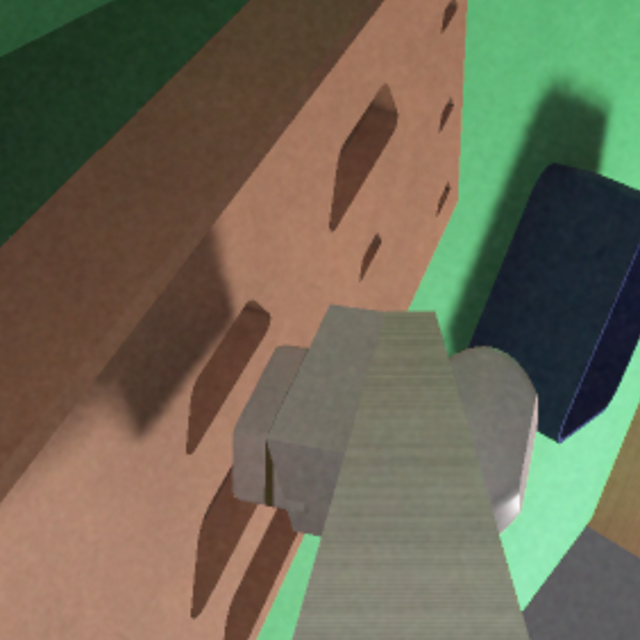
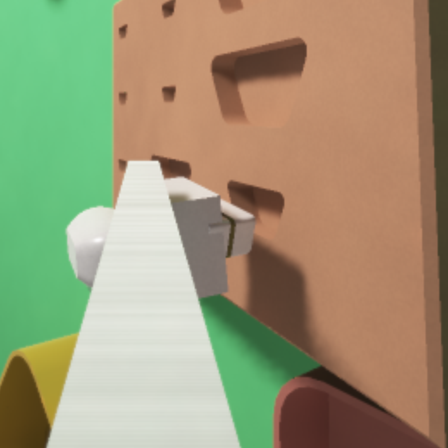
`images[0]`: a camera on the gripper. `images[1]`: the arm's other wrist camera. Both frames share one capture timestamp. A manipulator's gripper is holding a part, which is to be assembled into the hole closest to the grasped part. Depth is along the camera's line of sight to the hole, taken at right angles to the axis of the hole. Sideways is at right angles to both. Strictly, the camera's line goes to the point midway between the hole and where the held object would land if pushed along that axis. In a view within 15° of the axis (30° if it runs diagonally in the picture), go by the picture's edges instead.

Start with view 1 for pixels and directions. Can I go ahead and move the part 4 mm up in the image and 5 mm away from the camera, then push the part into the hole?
Not yet. Swing the part's back end 7° down in the image and 3° away from the camera, pivoting on its tip. Turn it 3° counterclockwise, as seen from its back end. Then make that move, and push it straight in.
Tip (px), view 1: (262, 406)
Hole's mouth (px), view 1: (228, 364)
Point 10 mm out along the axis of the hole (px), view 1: (289, 382)
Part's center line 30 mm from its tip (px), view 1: (473, 442)
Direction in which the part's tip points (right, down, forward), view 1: [-0.96, -0.09, 0.26]
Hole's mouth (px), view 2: (253, 209)
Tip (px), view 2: (233, 223)
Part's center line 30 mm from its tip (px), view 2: (105, 246)
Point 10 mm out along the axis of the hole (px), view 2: (217, 211)
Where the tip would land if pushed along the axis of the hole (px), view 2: (267, 221)
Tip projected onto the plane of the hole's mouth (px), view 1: (206, 388)
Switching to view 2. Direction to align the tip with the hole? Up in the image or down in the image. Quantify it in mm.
Up, 3 mm
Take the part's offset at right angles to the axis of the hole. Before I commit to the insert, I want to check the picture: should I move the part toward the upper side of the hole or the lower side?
Move it toward the upper side in the picture.
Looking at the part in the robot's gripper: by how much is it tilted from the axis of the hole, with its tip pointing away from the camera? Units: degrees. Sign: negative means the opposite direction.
-6
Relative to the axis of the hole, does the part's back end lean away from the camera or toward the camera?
Away
